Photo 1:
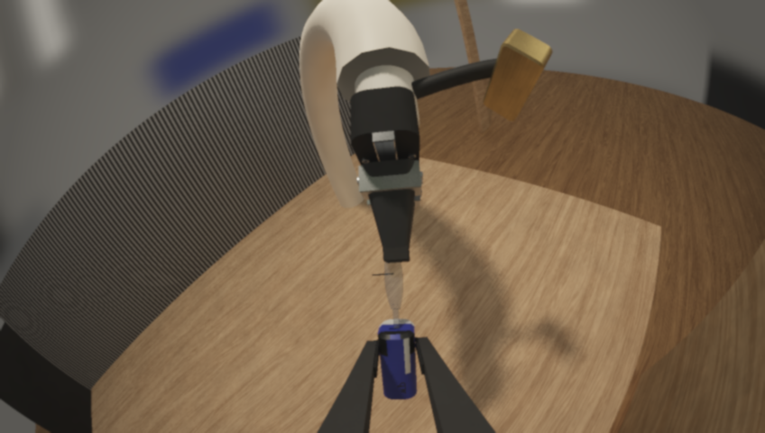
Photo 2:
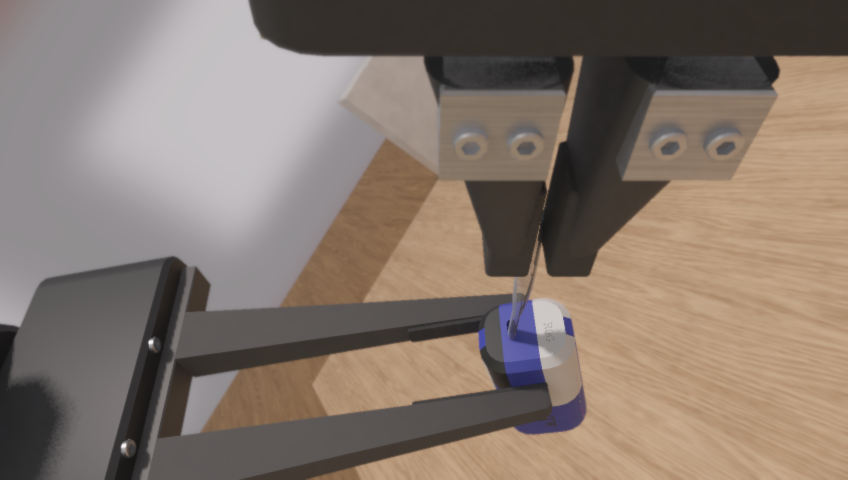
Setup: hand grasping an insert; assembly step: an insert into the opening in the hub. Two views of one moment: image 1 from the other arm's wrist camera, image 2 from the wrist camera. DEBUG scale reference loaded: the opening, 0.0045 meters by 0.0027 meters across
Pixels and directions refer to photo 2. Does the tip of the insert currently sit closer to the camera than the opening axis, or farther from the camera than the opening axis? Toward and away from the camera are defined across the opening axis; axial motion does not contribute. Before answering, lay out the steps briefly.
Photo 2: leading end at (511, 333), opening at (511, 326)
Photo 1: leading end at (396, 328), opening at (392, 328)
Let g be the gap along the axis, d the offset away from photo 2's camera, and s the offset to the right in photo 2
s ≈ -0.6 mm
In photo 2 it looks -2.0 mm out along the axis: 0.52 g + 0.86 d = -2.0
In photo 1 it looks 0.2 mm out along the axis: 0.9 g - 0.04 d + 0.44 s = 0.2
Solving: g = 0.4 mm, d = -2.6 mm
=> closer

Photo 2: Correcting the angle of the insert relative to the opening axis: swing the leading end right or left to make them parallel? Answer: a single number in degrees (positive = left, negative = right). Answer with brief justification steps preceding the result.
Leading end at (511, 333)
20 mm back along its center line: (520, 293)
If it were straight, that would be at (499, 296)
The difference has a component of 21.1 px right
At about 3.86 px/mm, that's 21.1 / 3.86 = 5.5 mm
Its tail end leans asin(5.5 / 20) = 16° that way, so its leading end points left
=> -16

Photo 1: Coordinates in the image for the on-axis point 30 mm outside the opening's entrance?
(388, 283)

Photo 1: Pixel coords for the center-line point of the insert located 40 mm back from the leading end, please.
(392, 264)

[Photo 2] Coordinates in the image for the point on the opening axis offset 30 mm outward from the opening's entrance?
(491, 266)

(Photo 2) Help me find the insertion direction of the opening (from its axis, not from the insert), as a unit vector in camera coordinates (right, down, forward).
[0.28, 0.61, 0.74]

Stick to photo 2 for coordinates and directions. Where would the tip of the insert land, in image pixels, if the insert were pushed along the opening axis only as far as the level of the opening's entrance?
(511, 334)

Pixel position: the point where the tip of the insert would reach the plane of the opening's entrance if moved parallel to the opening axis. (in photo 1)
(396, 328)
